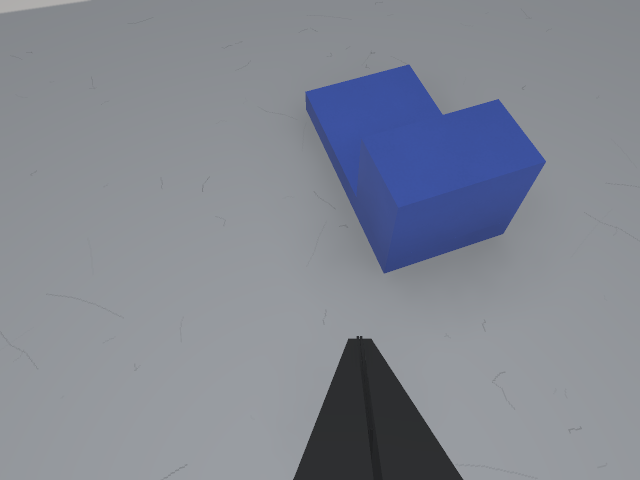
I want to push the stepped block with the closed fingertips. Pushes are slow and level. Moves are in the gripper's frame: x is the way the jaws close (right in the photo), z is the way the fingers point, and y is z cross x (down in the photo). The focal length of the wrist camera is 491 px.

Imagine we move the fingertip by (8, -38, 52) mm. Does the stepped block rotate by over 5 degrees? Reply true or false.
false

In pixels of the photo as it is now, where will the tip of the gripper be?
(374, 192)

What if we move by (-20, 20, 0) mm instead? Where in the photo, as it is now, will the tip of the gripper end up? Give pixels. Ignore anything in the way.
(298, 405)

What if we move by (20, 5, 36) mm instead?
(405, 311)

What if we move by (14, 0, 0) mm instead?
(403, 357)

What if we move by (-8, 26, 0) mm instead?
(333, 420)

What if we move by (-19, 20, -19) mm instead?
(299, 450)

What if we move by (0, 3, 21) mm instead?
(355, 327)
